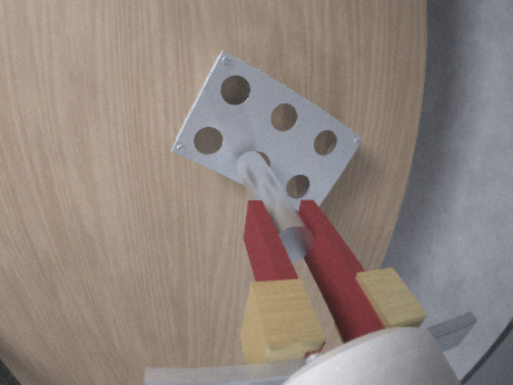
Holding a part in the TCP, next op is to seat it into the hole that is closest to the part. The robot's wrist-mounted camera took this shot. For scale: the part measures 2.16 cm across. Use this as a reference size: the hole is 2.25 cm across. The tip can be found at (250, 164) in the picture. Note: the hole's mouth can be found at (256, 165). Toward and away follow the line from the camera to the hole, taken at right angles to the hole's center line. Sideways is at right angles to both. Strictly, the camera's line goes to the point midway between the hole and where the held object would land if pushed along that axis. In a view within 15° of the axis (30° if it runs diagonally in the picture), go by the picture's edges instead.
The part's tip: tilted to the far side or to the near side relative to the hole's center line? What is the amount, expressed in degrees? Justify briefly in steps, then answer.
Tip at (250, 164)
50 mm back along its center line: (266, 194)
If it were straight, that would be at (266, 194)
The difference has a component of 0.4 px to the near side
At about 1.39 px/mm, that's 0.4 / 1.39 = 0.3 mm
Its tail end leans asin(0.3 / 50) = 0° that way
Final answer: 0°

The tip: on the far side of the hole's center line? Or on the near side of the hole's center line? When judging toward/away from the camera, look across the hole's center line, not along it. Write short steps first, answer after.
Tip at (250, 164), hole at (256, 165)
Gap along the axis ≈ 7.2 mm
Pushed straight in, it lands at (248, 161)
Its miss has a component of 7.1 px to the near side
Scale that way ≈ 1.15 px/mm
Offset = 7.1 / 1.15 = 6.2 mm
Final answer: near side

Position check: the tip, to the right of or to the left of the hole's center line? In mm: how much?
left, 4.0 mm
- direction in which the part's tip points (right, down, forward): [0.01, -0.43, 0.90]
